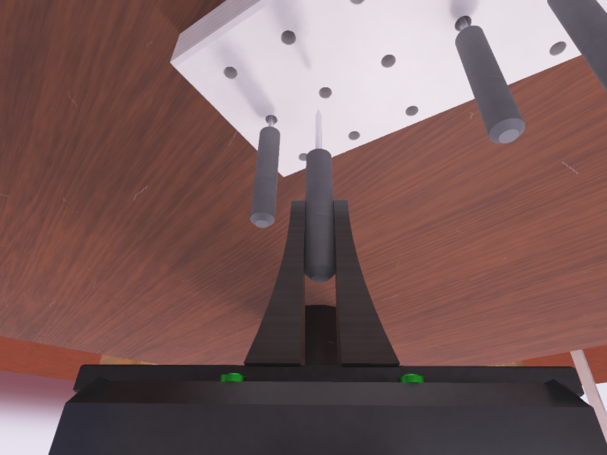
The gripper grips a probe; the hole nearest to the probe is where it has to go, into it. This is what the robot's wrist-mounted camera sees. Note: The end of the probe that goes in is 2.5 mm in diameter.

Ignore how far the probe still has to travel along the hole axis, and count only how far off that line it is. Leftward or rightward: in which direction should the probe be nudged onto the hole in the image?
Rightward
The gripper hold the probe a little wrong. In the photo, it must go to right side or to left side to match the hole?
Right side
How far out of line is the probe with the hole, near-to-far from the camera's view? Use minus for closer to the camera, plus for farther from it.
-2.7 mm
